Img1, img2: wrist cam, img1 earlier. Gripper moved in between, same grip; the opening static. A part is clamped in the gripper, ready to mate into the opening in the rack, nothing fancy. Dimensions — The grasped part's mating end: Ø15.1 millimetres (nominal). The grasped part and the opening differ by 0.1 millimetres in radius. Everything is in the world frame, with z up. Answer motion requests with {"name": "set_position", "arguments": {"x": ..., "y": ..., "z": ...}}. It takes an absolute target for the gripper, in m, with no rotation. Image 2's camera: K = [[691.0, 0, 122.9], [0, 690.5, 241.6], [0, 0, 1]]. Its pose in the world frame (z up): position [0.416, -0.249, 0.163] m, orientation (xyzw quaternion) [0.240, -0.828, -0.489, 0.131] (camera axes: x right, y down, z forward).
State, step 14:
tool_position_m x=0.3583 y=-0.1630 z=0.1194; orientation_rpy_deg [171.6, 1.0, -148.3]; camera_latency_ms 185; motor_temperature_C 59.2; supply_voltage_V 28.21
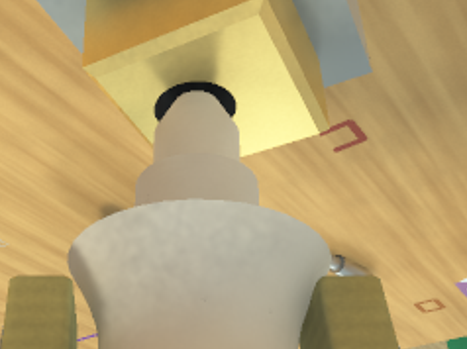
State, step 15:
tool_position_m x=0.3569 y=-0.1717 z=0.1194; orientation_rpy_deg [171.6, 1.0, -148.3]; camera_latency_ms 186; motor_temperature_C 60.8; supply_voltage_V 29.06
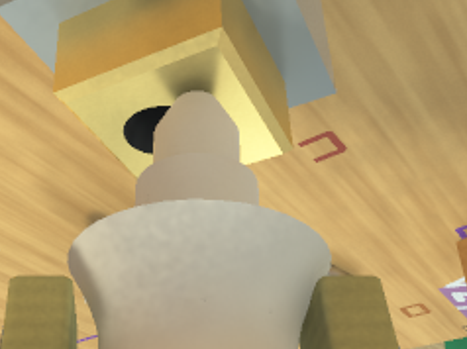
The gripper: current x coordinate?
0.3569
